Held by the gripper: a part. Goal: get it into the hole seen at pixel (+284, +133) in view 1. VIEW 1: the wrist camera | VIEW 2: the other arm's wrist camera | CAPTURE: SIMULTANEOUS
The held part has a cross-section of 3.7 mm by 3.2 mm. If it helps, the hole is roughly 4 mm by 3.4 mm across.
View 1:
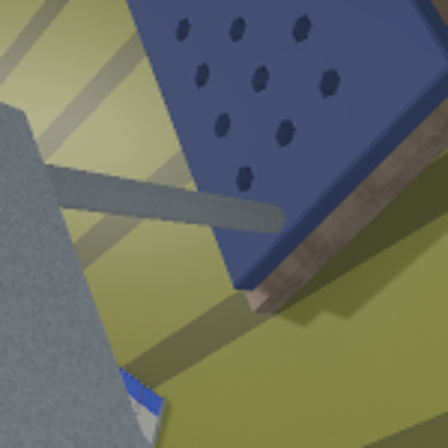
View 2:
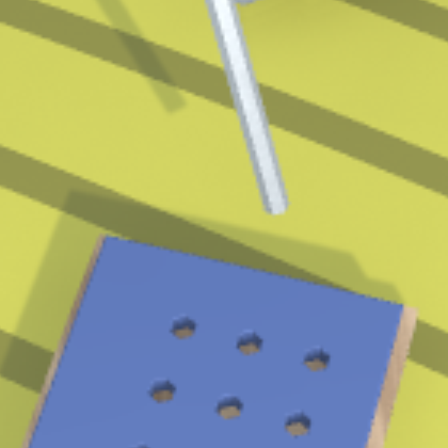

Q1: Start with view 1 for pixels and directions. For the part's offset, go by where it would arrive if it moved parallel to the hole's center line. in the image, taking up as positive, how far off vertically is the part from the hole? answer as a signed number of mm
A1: -11.4 mm
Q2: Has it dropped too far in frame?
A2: Yes
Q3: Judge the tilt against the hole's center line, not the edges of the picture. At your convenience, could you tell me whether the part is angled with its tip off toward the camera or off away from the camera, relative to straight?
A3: Away
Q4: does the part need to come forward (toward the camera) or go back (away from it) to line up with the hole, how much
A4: back, 12.9 mm
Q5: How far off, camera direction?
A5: 12.9 mm too close to the camera.
